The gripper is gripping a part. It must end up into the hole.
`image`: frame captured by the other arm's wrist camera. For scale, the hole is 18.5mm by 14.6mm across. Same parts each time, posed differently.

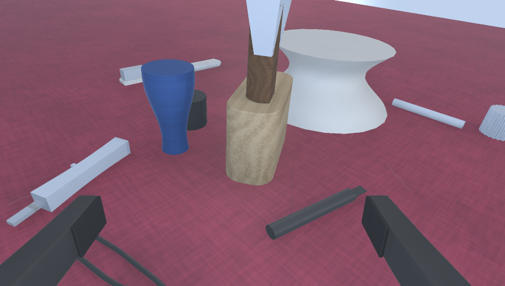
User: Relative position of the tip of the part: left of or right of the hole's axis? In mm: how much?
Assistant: 0.0 mm
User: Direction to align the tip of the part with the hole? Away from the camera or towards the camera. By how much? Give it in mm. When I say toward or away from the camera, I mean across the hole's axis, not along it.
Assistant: 0.0 mm
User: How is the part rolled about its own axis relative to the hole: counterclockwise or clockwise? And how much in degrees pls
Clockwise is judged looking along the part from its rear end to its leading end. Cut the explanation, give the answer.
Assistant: 0°
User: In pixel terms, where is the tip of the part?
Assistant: (262, 96)
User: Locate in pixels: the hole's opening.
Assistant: (262, 96)
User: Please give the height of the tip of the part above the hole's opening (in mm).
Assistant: 0.2

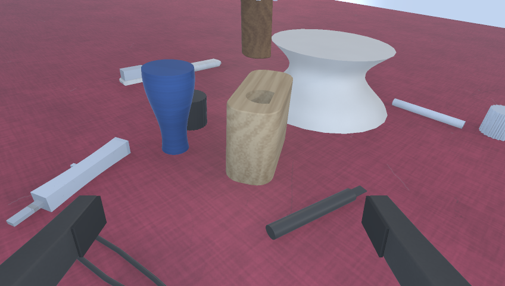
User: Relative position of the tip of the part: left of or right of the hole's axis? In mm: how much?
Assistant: 3.5 mm left
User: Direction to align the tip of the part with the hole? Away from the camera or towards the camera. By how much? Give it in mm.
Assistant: 5.4 mm towards
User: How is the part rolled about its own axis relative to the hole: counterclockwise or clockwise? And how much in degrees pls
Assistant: 17° counterclockwise
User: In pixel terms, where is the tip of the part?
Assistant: (259, 52)
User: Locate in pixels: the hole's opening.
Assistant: (262, 96)
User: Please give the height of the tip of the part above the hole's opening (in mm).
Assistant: 22.0

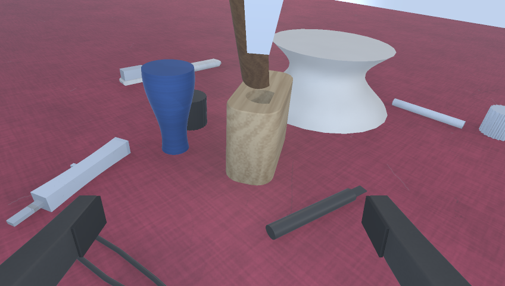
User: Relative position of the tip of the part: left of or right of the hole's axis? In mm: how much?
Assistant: 2.7 mm left
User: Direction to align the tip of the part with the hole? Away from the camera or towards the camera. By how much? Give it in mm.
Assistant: 0.4 mm away
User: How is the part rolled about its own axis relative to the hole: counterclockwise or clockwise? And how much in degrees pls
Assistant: 14° counterclockwise
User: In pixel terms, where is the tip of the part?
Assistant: (259, 75)
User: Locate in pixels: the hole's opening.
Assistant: (262, 96)
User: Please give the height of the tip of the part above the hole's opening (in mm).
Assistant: 11.9

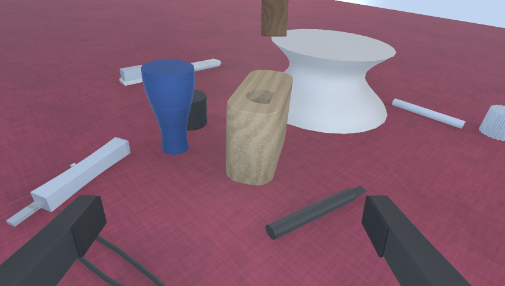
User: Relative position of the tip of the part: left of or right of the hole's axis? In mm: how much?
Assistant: 4.8 mm right
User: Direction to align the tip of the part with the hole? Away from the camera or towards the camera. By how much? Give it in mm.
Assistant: 26.2 mm towards
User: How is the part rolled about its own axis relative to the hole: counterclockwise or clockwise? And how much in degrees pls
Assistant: 11° counterclockwise
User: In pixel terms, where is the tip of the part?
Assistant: (276, 36)
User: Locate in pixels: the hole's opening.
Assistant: (262, 96)
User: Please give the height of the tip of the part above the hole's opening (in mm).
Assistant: 26.4

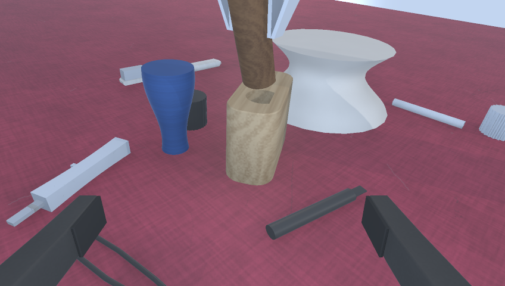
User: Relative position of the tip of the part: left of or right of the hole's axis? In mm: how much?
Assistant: 2.3 mm left
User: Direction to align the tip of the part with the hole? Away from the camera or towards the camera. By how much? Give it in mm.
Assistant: 1.0 mm away
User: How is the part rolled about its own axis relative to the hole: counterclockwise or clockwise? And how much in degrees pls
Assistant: 44° counterclockwise
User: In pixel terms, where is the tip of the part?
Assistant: (259, 78)
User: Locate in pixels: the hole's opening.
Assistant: (262, 96)
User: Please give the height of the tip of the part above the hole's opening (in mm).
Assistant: 10.2

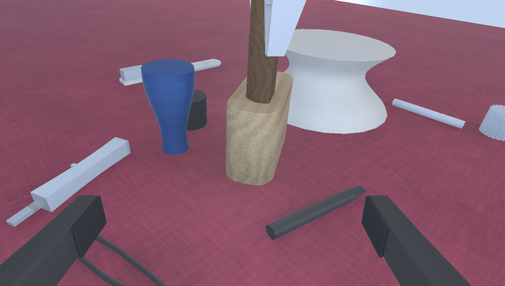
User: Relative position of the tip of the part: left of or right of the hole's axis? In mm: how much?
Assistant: 0.1 mm right
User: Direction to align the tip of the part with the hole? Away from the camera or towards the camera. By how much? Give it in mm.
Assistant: 0.0 mm
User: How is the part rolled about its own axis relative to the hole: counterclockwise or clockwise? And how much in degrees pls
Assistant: 0°
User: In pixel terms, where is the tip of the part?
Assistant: (262, 96)
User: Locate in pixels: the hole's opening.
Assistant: (262, 96)
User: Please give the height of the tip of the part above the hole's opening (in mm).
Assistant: 0.2

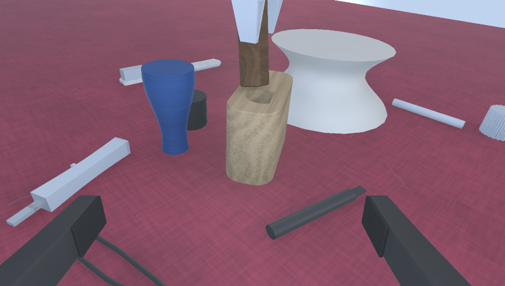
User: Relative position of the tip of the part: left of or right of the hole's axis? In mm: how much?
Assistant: 3.9 mm left
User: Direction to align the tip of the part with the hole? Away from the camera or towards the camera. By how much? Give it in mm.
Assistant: 7.9 mm towards
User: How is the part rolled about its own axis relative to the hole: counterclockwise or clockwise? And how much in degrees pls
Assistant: 7° clockwise
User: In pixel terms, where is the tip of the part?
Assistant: (256, 85)
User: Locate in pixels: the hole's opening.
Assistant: (262, 96)
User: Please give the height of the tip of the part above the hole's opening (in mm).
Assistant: 2.8

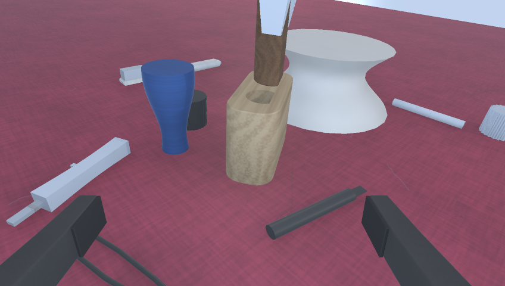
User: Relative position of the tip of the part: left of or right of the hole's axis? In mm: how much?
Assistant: 3.6 mm right
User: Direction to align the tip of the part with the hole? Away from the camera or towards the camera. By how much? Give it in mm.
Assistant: 0.5 mm away
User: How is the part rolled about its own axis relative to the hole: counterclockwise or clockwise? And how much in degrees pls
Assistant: 0°
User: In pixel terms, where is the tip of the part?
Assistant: (270, 79)
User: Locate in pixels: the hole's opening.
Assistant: (262, 96)
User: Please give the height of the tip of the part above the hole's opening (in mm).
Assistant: 10.1
